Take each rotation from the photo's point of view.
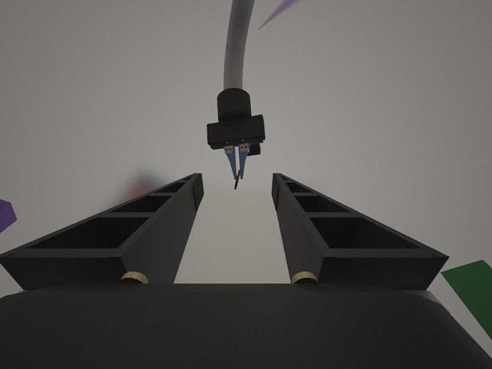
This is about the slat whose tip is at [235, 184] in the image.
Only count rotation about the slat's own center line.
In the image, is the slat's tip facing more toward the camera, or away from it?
toward
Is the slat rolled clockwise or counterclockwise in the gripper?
clockwise
